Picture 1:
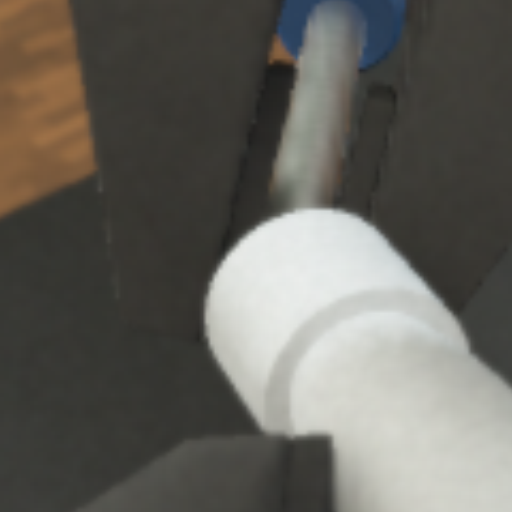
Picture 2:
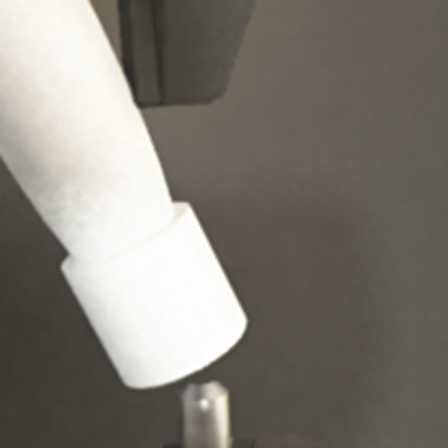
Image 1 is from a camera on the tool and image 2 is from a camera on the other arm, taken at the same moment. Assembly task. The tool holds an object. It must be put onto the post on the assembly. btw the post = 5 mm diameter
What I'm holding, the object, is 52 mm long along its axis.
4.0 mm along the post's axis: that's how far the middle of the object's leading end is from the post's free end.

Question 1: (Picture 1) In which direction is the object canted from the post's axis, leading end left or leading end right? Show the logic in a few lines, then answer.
Leading end at (302, 300)
20 mm back along its center line: (417, 449)
If it were straight, that would be at (269, 480)
The difference has a component of 139.4 px right
At about 18.38 px/mm, that's 139.4 / 18.38 = 7.6 mm
Its back end leans asin(7.6 / 20) = 22° that way, so its leading end points left
Answer: Left
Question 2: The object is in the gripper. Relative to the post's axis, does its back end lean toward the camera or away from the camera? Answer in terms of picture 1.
Toward
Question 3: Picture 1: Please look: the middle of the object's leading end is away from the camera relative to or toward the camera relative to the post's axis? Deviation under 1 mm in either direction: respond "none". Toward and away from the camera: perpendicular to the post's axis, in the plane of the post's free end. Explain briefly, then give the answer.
Picture 1: leading end at (302, 300), post at (278, 317)
Picture 2: leading end at (185, 350), post at (201, 381)
Let g be the gap along the axis, d the offset away from picture 1's camera, and s the offset to the right in picture 1
s ≈ 1.3 mm
In picture 1 it looks -1.3 mm out along the axis: 0.5 g + 0.87 d - 0.01 s = -1.3
In picture 2 it looks 2.9 mm out along the axis: 0.97 g + 0.26 d = 2.9
Solving: g = 4.0 mm, d = -3.8 mm
Answer: Toward
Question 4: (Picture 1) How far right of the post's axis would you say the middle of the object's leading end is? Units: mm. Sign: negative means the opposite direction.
1.3
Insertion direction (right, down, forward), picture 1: [-0.07, -0.36, 0.93]
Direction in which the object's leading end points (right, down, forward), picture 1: [-0.46, -0.30, 0.84]
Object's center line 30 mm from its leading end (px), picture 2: (30, 54)
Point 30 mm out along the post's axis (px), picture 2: (181, 67)
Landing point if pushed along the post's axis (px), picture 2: (188, 392)
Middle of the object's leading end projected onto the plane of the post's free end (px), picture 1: (308, 270)
